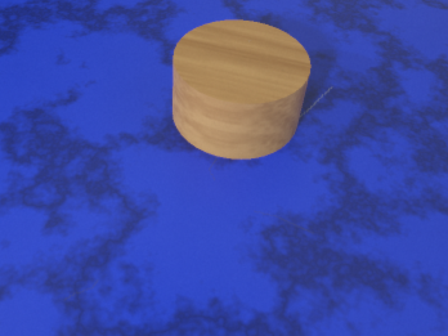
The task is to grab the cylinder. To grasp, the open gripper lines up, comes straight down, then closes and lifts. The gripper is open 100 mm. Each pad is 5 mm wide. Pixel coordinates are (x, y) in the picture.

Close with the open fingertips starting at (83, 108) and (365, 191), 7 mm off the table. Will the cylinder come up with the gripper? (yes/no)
no
